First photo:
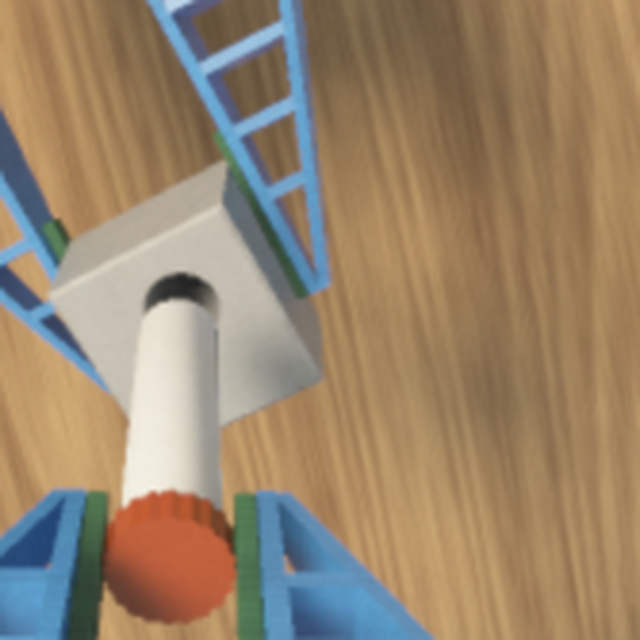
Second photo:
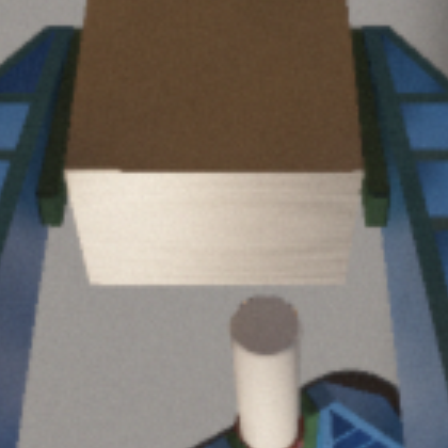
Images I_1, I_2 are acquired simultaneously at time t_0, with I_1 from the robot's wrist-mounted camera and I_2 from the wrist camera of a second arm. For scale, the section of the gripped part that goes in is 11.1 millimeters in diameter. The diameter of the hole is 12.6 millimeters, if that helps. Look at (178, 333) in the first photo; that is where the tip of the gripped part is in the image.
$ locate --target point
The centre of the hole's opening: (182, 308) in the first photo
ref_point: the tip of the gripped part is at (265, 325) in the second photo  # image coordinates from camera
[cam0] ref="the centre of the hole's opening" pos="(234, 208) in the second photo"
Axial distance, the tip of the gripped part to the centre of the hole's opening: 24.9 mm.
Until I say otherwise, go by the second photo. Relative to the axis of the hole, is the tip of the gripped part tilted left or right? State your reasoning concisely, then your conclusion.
Tip at (265, 325)
50 mm back along its center line: (269, 425)
If it were straight, that would be at (259, 438)
The difference has a component of 9.6 px right
At about 5.2 px/mm, that's 9.6 / 5.2 = 1.8 mm
Its tail end leans asin(1.8 / 50) = 2° that way, so its tip points left
So: Left
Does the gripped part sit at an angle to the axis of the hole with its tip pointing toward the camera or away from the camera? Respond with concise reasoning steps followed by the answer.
Tip at (265, 325)
50 mm back along its center line: (269, 425)
If it were straight, that would be at (259, 438)
The difference has a component of 13.0 px away from the camera
At about 4.73 px/mm, that's 13.0 / 4.73 = 2.7 mm
Its tail end leans asin(2.7 / 50) = 3° that way, so its tip points toward the camera
So: Toward
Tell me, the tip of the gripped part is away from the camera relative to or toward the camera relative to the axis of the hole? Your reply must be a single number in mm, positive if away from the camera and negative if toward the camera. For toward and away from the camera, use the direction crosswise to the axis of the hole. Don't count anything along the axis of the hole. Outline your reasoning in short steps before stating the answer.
The second photo: tip at (265, 325), hole at (234, 208)
The first photo: tip at (178, 333), hole at (182, 308)
Let g be the gap along the axis, d the offset away from the second photo's camera, and s the offset to the right in the second photo
s ≈ 4.8 mm
In the second photo it looks 17.9 mm out along the axis: 0.54 g - 0.84 d + 0.03 s = 17.9
In the first photo it looks 3.5 mm out along the axis: 0.4 g + 0.69 d - 0.61 s = 3.5
Solving: g = 24.9 mm, d = -5.1 mm
So: -5.1
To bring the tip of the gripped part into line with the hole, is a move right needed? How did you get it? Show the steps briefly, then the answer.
Tip at (265, 325), hole at (234, 208)
Gap along the axis ≈ 24.9 mm
Pushed straight in, it lands at (269, 241)
Its miss has a component of 36.3 px right
Scale that way ≈ 7.51 px/mm
Offset = 36.3 / 7.51 = 4.8 mm
So: No
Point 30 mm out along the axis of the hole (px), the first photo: (165, 393)
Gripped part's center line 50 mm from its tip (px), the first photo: (170, 538)
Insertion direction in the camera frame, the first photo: [0.05, -0.51, 0.86]
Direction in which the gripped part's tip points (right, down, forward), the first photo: [-0.01, -0.53, 0.85]
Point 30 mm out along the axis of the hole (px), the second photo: (234, 309)
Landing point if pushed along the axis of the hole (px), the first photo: (191, 269)
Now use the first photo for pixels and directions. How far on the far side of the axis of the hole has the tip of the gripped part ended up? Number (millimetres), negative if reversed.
-7.1
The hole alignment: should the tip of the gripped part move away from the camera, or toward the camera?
Away
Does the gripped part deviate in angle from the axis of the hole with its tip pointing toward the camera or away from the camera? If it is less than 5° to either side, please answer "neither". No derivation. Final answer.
neither
